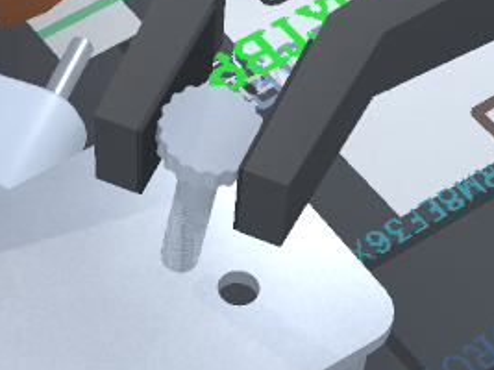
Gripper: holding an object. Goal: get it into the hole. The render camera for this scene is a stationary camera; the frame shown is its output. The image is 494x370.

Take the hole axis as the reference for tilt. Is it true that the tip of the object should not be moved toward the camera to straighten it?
No
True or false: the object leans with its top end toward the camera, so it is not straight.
True
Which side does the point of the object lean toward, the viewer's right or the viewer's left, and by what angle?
The viewer's left, 6°
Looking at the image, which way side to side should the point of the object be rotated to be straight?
Right
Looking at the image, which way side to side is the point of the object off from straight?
Left
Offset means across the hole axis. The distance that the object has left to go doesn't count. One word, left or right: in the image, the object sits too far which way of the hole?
left
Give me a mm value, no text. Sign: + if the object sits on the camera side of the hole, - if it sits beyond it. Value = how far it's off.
-3.1
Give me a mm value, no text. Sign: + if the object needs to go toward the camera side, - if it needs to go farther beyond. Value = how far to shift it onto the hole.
3.1
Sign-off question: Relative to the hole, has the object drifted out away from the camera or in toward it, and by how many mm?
Out away from the camera, 3.1 mm
